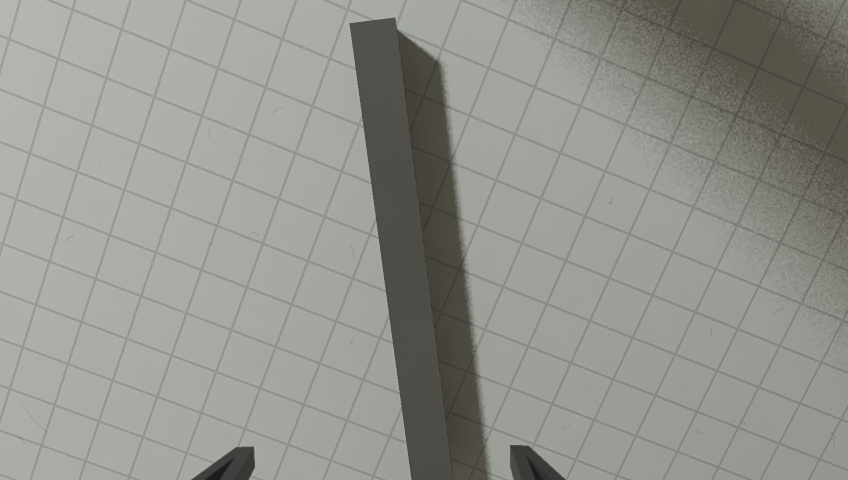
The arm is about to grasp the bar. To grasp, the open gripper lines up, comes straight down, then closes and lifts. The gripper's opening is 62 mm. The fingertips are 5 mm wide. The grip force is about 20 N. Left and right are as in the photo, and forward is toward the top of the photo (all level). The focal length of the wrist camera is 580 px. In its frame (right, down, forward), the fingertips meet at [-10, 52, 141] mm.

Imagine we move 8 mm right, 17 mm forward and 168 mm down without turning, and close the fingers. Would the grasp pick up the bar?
Yes

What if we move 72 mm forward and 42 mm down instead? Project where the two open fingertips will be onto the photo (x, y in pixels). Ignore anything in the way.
[284, 155] and [493, 154]
